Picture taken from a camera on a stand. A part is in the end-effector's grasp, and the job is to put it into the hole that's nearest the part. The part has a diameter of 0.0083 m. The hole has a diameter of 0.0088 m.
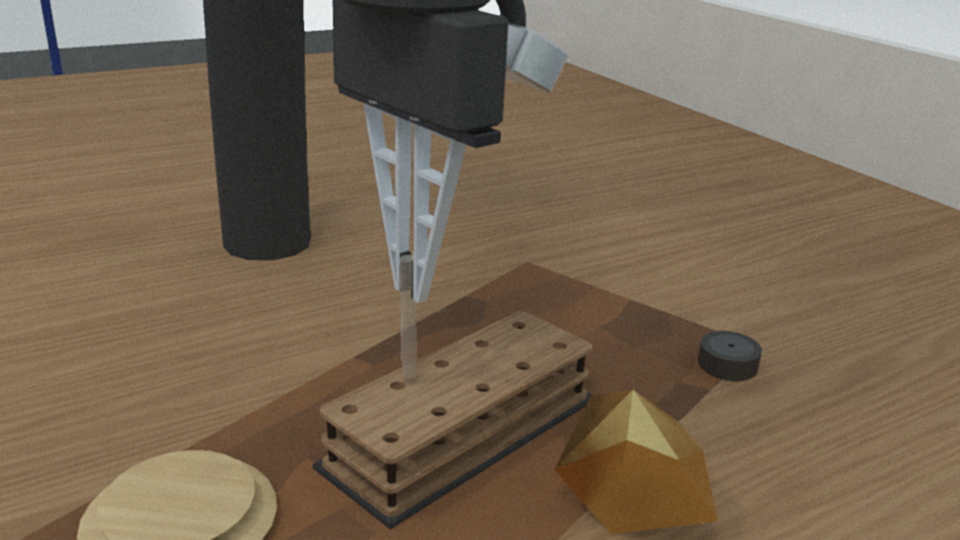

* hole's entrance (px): (397, 385)
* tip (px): (409, 379)
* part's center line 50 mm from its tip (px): (408, 301)
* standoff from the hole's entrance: 1.5 mm
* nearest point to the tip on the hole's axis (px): (397, 383)
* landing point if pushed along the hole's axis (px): (409, 381)
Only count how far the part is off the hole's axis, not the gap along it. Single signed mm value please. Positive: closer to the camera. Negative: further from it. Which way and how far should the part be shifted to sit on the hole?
4.0
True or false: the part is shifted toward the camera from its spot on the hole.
False
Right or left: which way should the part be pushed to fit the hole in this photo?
It should be pushed to the left.
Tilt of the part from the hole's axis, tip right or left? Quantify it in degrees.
right, 1°
